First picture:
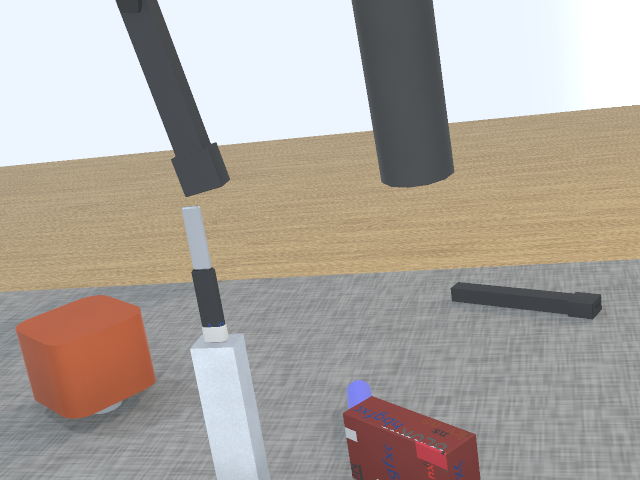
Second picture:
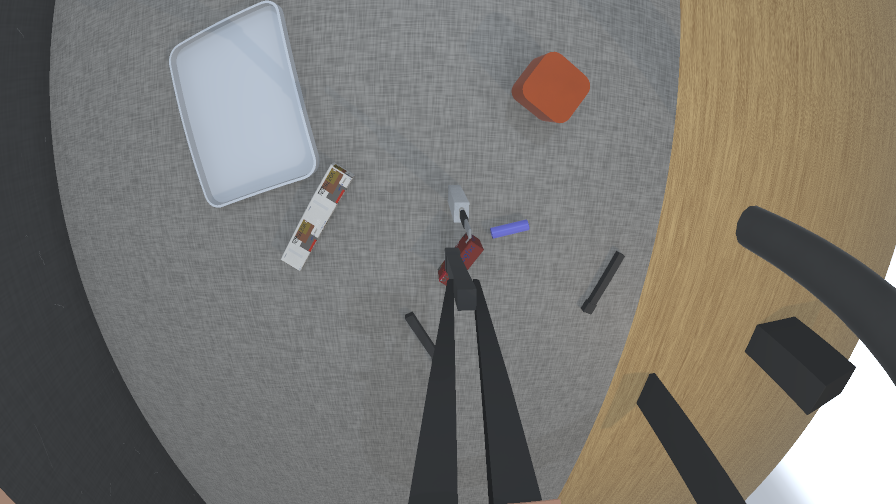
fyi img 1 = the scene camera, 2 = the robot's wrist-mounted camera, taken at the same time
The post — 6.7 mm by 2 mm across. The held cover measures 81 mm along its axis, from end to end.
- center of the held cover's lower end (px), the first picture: (208, 188)
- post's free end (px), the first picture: (190, 206)
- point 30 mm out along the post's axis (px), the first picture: (173, 120)
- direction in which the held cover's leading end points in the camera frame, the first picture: [0.32, 0.91, 0.25]
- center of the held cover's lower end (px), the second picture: (451, 257)
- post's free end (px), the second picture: (470, 234)
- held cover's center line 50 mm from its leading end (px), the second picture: (459, 279)
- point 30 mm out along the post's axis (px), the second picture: (476, 251)
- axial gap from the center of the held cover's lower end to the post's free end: 8.7 mm
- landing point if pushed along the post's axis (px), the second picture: (450, 252)
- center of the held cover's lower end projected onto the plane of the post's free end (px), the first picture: (213, 214)
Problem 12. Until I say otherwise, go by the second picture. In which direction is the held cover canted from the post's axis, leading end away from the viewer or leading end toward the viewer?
away
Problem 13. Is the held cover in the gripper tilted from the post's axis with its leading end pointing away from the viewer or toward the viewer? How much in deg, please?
away, 10°
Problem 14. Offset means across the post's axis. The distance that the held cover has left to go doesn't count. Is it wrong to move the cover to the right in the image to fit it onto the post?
No
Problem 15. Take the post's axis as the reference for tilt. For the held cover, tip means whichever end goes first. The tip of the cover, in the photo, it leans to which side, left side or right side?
left
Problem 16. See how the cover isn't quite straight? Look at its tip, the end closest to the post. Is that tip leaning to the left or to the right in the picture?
Left
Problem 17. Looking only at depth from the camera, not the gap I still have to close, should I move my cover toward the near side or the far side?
Toward the near side.
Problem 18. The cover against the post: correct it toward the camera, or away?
toward the camera
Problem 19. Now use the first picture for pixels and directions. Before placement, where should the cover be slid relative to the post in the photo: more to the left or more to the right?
It should be slid more to the left.
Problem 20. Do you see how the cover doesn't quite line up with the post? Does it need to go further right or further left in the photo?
It needs to go further left.
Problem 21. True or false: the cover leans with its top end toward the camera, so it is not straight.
False
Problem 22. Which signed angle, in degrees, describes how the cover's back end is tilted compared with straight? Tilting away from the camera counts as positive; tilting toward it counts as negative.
+4°
